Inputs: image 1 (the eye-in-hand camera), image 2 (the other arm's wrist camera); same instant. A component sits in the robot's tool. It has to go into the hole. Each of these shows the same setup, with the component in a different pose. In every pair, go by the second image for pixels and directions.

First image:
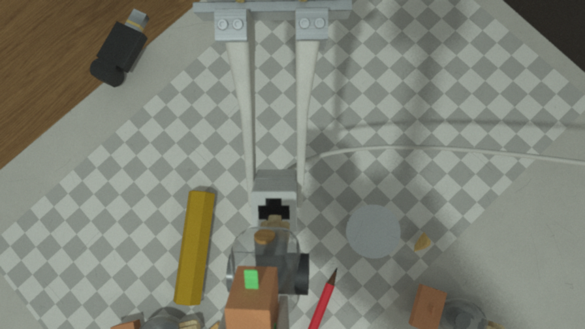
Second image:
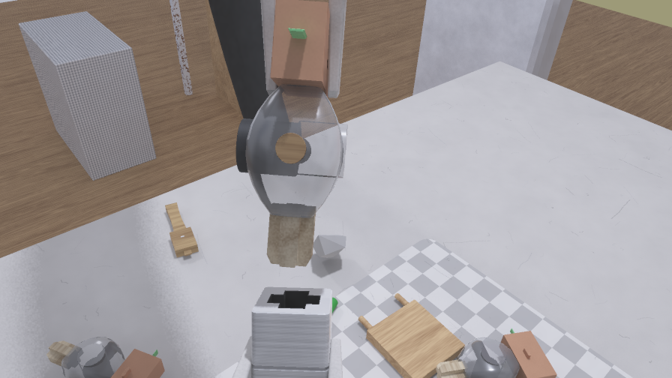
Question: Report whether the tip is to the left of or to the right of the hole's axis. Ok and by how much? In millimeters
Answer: 1.9 mm left

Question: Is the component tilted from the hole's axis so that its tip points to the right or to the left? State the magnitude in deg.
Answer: 4° left

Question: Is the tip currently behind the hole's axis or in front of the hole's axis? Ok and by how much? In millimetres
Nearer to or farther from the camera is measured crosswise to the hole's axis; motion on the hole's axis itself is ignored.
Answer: 1.2 mm behind

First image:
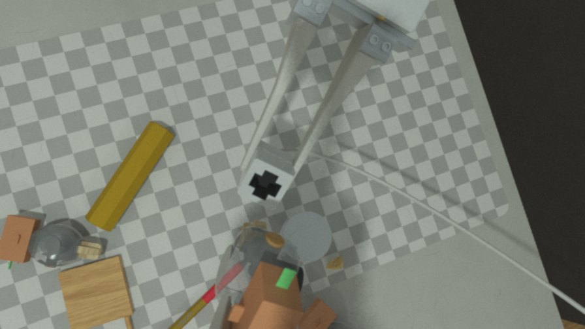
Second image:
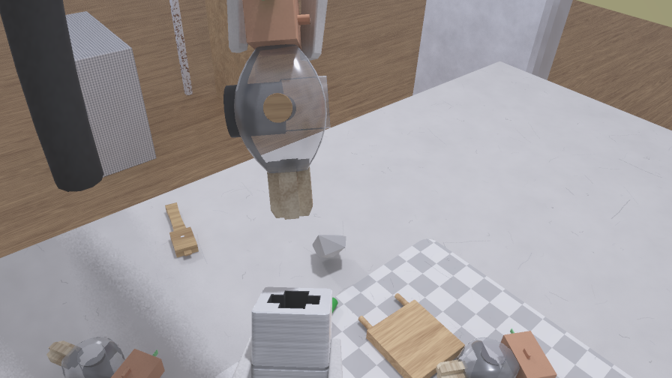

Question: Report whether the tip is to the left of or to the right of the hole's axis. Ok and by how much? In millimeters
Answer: 0.8 mm left

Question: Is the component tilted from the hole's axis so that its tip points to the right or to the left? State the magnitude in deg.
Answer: 6° right

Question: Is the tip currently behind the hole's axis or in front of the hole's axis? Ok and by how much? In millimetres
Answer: 14.6 mm behind

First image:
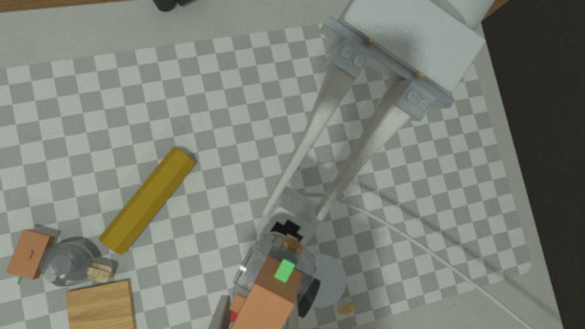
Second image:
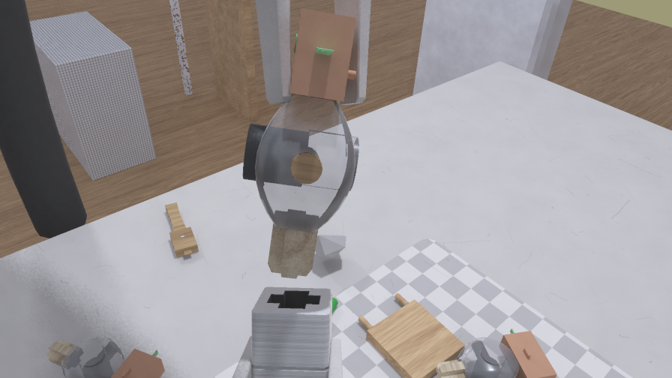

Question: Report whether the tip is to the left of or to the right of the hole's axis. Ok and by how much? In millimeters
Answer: 2.0 mm left

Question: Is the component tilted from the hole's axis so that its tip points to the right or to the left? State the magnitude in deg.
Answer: 7° left

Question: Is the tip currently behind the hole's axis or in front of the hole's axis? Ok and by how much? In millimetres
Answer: 0.7 mm behind

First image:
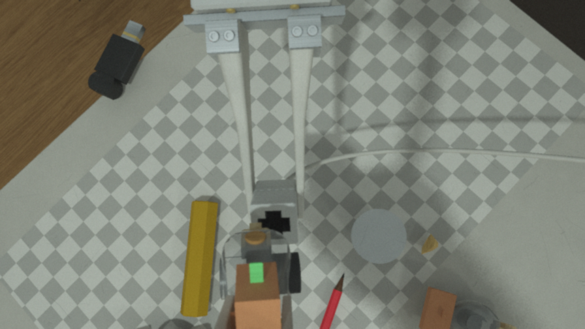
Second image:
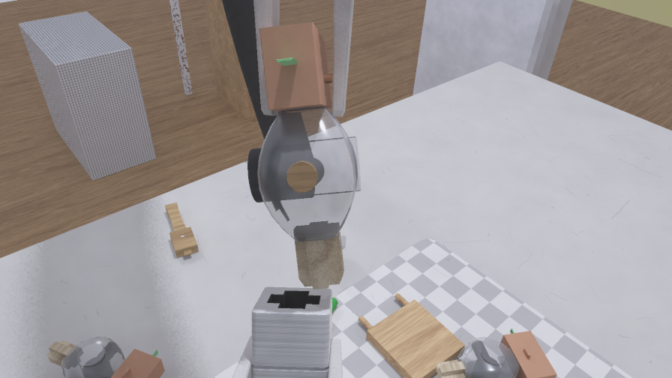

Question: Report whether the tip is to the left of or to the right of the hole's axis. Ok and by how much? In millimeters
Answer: 9.7 mm right

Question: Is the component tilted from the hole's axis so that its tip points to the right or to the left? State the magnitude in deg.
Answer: 7° right

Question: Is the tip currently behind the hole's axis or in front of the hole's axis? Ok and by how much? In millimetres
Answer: 0.2 mm behind

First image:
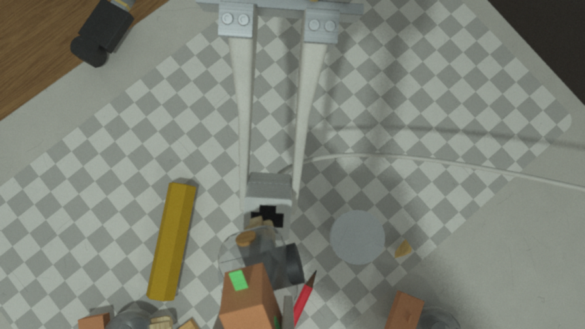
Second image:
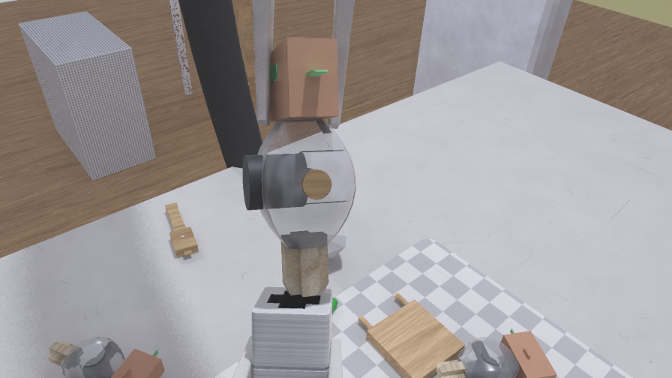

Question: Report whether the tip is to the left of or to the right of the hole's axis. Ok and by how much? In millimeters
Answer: 3.9 mm right

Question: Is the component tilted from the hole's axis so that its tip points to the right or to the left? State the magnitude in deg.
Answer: 3° right

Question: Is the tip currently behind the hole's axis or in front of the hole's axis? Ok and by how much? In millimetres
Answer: 2.9 mm behind

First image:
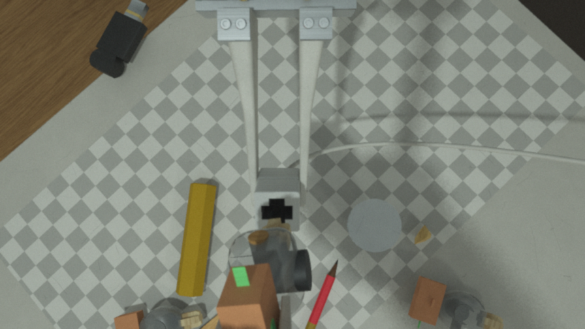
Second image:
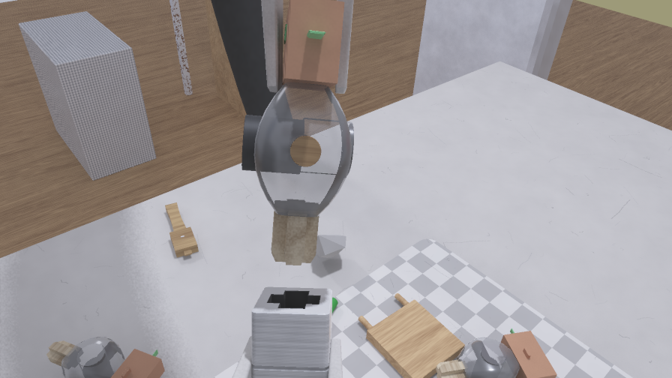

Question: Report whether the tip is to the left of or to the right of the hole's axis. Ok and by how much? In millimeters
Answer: 0.8 mm left

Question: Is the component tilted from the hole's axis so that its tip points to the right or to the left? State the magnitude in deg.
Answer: 4° left

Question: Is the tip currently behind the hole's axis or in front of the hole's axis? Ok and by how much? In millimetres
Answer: 2.3 mm behind
